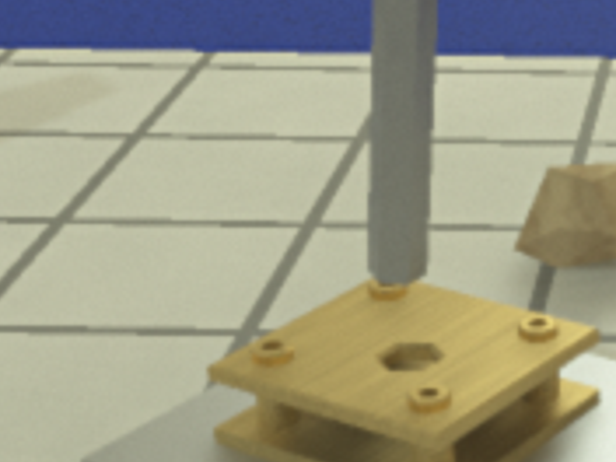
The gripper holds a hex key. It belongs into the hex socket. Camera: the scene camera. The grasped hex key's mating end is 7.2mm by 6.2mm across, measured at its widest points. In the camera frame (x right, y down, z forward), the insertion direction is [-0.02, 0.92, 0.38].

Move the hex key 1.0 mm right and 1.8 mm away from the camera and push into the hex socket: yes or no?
No. Tilt the hex key's upper end 5° left and 5° away from the camera, pivoting on its tip. Then make that move, and push it straight in.
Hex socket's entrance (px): (410, 356)
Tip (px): (396, 274)
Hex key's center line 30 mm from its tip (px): (404, 39)
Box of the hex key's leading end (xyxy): [371, 263, 421, 286]
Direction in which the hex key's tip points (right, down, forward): [-0.12, 0.89, 0.44]
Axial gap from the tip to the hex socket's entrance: 11.7 mm
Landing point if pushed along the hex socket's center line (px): (402, 363)
